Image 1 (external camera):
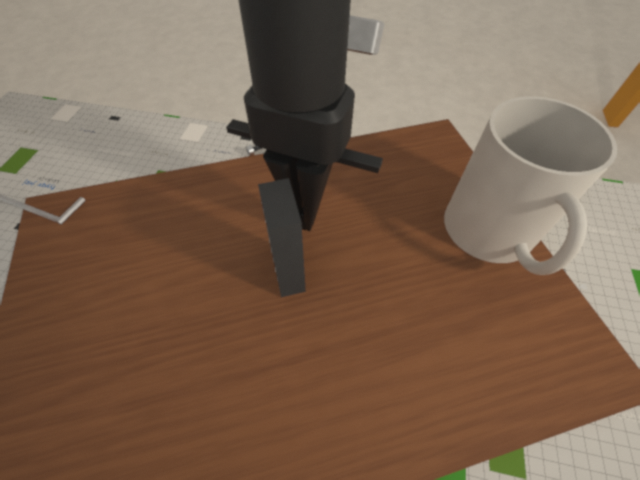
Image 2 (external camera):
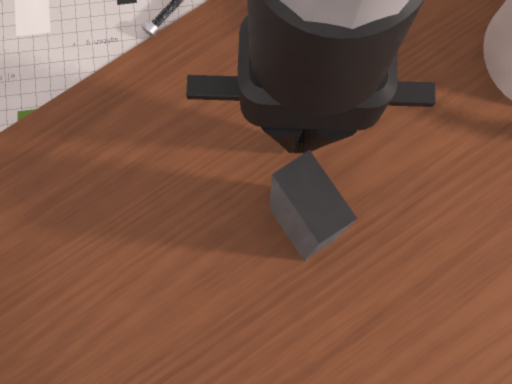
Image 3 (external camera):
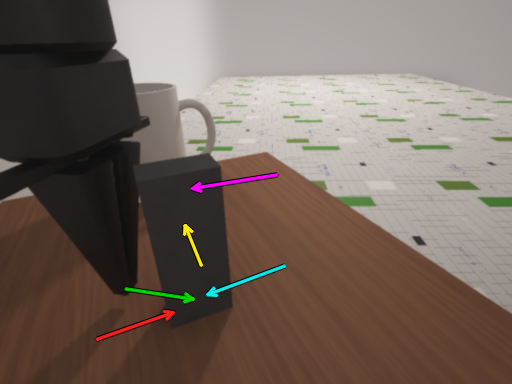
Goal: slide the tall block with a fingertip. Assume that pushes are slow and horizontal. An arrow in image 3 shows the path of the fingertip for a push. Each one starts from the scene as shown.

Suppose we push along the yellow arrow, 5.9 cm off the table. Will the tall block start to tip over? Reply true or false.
true

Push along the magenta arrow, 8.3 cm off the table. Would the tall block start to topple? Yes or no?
Yes
